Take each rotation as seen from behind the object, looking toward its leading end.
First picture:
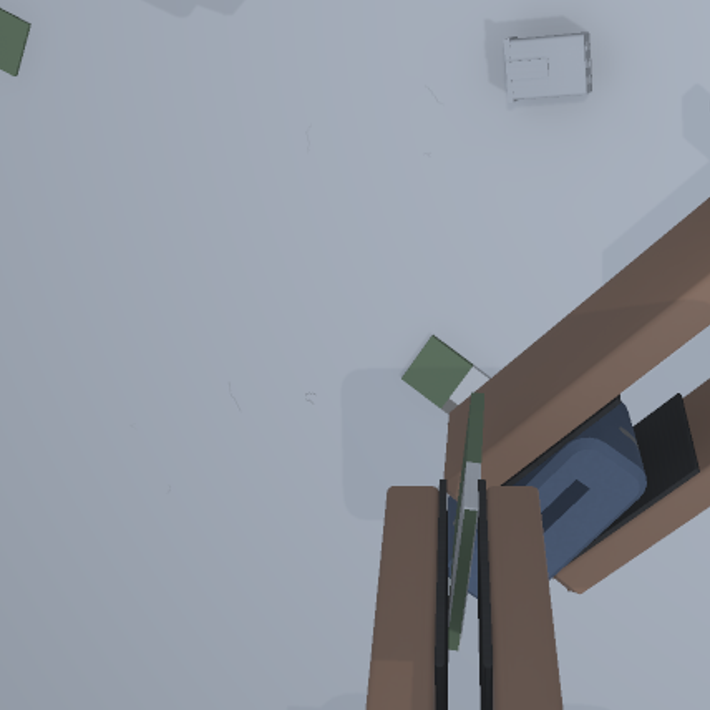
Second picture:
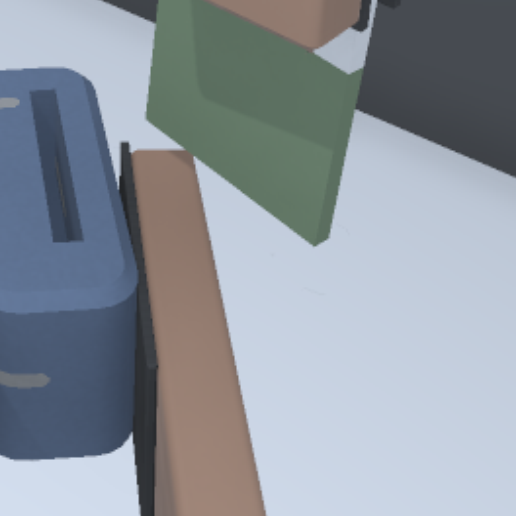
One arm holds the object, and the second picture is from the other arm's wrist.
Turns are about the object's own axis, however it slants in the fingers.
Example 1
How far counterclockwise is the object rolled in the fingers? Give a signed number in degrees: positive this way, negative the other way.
-6.5
